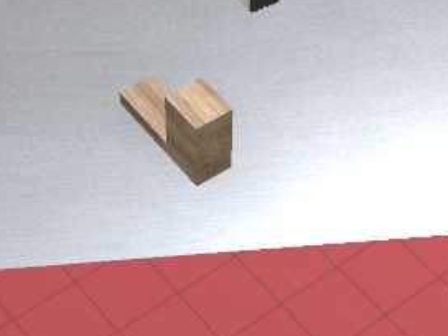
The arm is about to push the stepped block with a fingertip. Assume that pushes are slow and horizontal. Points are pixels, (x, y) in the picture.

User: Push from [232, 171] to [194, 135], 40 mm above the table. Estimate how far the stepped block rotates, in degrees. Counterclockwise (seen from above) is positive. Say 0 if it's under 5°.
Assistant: -9
